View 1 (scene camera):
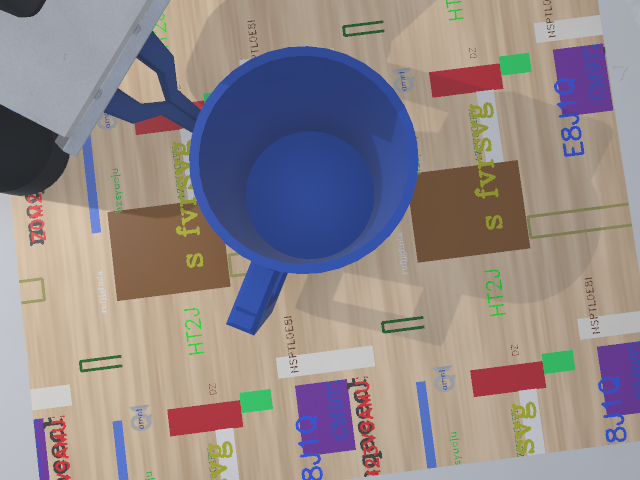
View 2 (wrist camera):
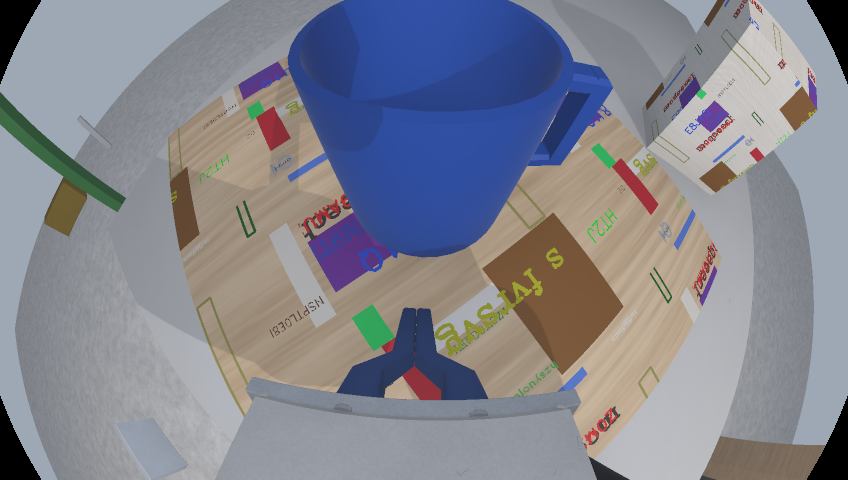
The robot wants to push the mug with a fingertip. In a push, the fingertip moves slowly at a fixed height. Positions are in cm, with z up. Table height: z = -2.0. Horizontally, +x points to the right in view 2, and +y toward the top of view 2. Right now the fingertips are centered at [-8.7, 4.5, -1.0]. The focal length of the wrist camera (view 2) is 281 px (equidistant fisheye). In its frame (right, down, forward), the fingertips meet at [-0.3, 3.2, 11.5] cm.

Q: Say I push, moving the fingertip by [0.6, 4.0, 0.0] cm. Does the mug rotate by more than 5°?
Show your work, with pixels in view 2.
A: The push goes from [416, 317] to [430, 227].
In view 2, it goes mostly up.
The center of mass is at [442, 135]. Projected to the push's height, it's at [438, 171].
The push's line passes through the center of mass.
Pushing up, through the center of mass, slides it with almost no turn.
Answer: No.

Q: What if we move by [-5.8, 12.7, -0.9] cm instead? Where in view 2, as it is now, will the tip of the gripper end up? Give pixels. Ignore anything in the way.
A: [331, 111]

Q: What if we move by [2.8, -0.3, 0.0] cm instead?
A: [482, 323]
